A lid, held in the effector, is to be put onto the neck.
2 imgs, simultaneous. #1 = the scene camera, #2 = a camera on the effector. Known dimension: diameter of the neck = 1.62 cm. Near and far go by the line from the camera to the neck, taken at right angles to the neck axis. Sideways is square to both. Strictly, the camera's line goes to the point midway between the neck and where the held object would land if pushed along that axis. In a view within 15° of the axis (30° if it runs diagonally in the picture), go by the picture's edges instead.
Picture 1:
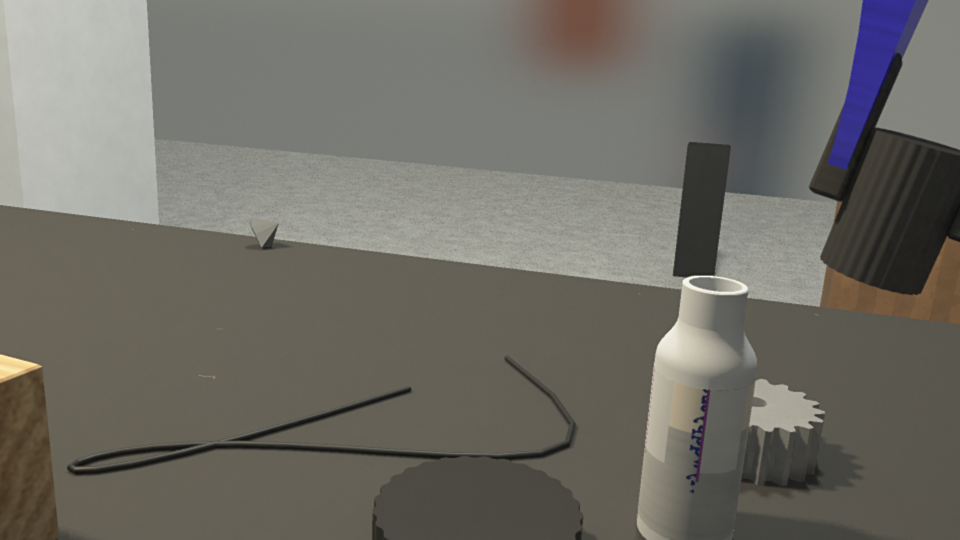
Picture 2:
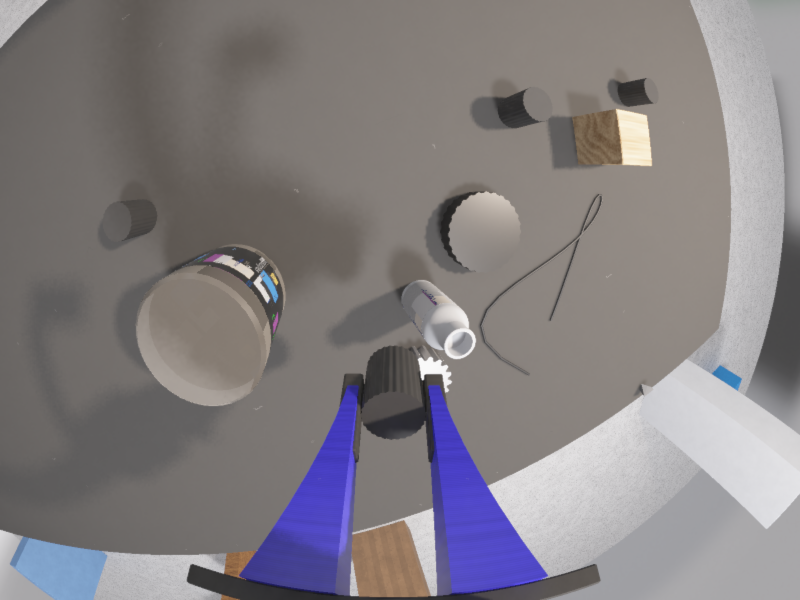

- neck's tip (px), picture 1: (715, 284)
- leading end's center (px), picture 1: (869, 273)
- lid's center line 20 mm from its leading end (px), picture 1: (904, 193)
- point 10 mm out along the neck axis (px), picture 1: (720, 246)
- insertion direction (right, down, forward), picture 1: [-0.05, 0.96, 0.27]
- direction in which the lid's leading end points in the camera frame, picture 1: [-0.24, 0.91, 0.34]
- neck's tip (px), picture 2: (460, 344)
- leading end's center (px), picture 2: (393, 368)
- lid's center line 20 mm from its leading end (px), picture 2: (393, 396)
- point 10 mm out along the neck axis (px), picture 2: (468, 353)
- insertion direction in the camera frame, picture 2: [-0.20, -0.33, 0.92]
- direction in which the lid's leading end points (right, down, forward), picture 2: [0.00, -0.37, 0.93]
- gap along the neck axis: 8.6 mm
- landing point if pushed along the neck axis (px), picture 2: (389, 358)
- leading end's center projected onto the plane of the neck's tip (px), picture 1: (863, 308)
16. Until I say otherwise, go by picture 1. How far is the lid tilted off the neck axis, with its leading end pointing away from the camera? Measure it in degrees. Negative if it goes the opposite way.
0.2
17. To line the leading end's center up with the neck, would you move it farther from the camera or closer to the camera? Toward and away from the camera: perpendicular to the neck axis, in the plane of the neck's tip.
farther
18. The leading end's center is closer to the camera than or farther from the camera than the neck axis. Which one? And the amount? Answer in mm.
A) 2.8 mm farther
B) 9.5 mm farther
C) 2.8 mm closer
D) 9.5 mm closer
C
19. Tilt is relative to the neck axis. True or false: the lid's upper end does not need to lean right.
true
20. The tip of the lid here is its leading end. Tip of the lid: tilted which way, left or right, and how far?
11.8° to the left
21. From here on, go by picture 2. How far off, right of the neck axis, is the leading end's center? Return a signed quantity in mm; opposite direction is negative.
-31.5
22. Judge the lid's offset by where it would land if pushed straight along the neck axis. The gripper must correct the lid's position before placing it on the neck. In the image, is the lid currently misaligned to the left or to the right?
To the left
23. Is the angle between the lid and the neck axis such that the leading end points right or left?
right
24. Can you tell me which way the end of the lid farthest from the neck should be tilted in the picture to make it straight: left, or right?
Right
